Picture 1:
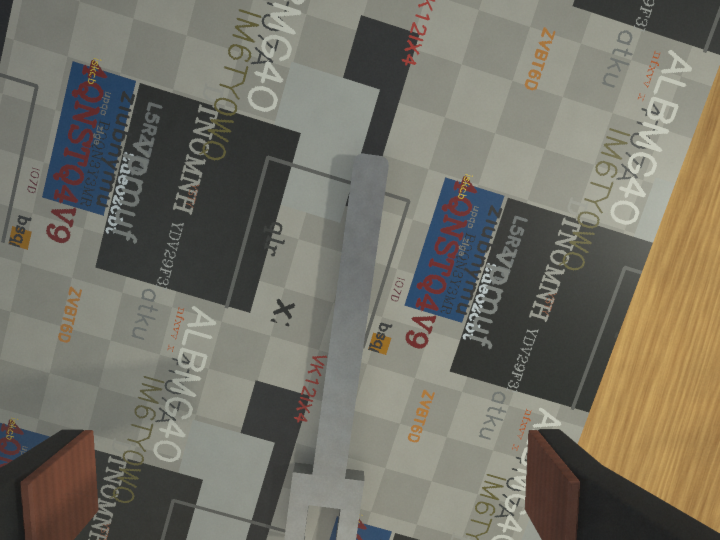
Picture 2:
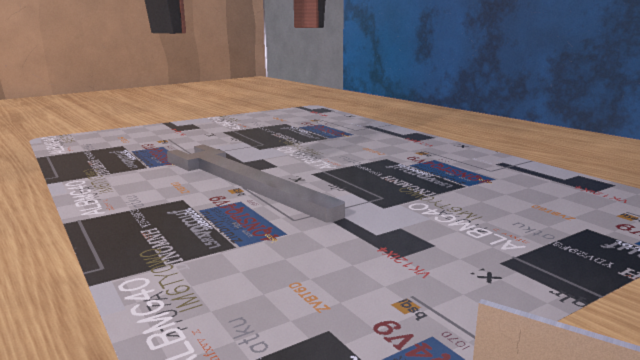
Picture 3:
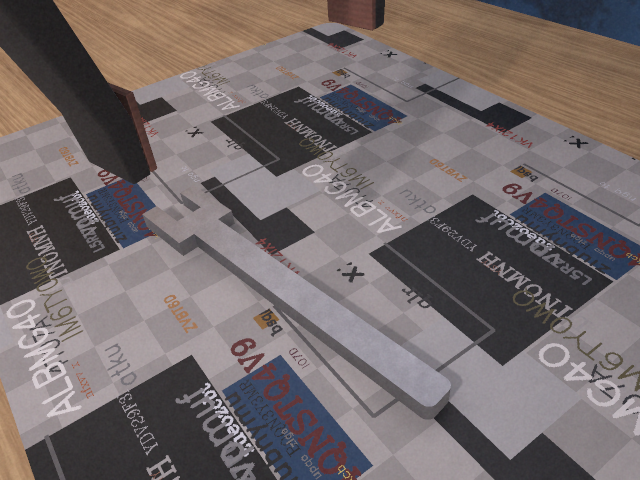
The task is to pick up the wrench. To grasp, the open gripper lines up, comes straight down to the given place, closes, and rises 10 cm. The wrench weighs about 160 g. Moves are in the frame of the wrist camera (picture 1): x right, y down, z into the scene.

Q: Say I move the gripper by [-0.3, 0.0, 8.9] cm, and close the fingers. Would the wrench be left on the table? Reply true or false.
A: false

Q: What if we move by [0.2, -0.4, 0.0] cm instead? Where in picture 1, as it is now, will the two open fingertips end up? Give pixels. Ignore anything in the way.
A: [106, 452] and [534, 452]

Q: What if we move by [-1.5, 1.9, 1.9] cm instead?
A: [77, 510] and [446, 509]

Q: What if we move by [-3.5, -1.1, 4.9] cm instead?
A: [72, 377] and [372, 377]

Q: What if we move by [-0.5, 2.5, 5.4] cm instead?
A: [166, 477] and [458, 477]

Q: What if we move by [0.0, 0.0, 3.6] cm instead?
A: [160, 421] and [486, 421]
